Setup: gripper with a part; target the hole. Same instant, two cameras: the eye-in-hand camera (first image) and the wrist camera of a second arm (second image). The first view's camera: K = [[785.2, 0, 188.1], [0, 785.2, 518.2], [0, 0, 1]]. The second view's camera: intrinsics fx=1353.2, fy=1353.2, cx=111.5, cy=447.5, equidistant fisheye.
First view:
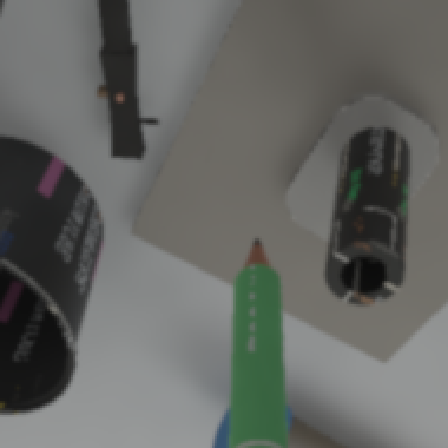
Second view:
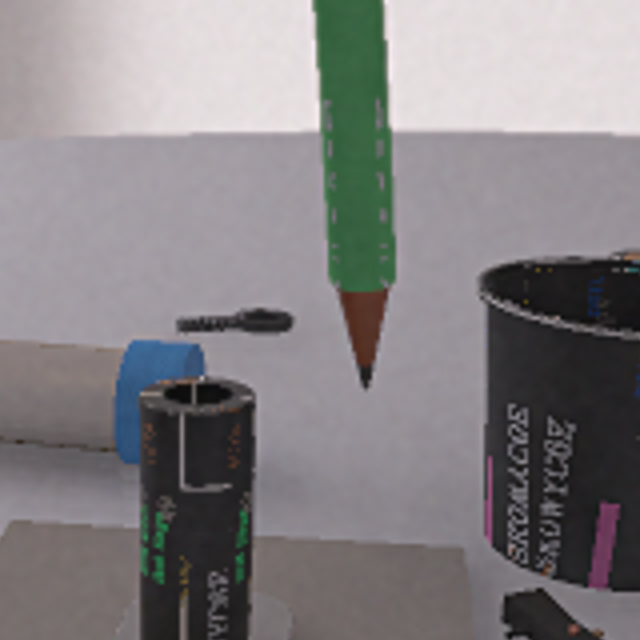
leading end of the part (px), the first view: (257, 239)
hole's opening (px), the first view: (364, 275)
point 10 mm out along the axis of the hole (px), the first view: (361, 306)
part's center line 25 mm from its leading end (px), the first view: (257, 309)
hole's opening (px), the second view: (198, 393)
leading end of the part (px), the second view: (366, 387)
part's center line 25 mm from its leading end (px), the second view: (360, 225)
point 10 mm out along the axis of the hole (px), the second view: (198, 326)
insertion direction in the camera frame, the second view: [0.01, 0.94, 0.35]
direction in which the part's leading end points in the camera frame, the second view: [0.11, 0.87, 0.48]
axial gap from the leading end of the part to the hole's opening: 0.8 mm
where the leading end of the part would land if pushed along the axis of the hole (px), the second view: (365, 392)
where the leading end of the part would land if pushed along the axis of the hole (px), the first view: (257, 237)
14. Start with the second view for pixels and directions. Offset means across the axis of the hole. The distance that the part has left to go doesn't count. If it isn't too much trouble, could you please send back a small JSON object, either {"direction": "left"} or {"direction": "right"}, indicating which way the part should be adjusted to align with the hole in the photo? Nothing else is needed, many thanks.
{"direction": "left"}
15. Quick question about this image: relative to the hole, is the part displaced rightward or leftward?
It's displaced rightward.
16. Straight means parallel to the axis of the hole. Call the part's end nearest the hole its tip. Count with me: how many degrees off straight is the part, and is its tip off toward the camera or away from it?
9 degrees, away from the camera.
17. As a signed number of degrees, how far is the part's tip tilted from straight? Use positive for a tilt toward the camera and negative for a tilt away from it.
-9°
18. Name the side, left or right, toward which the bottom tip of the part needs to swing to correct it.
left
